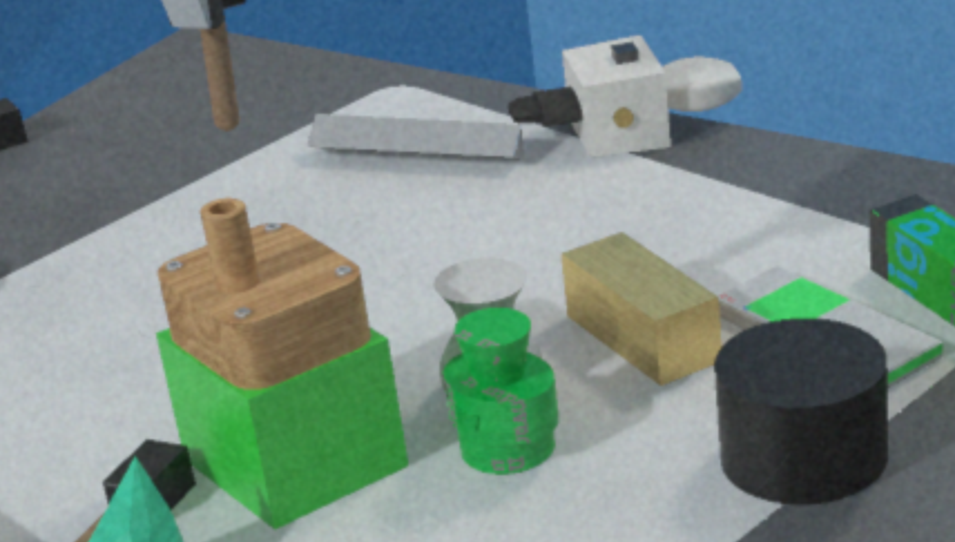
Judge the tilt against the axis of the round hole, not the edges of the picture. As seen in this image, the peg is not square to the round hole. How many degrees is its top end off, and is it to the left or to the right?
2 degrees, to the right
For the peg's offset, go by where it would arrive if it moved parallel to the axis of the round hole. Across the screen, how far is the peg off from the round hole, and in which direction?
5.1 mm to the right
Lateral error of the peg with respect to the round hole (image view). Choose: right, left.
Right
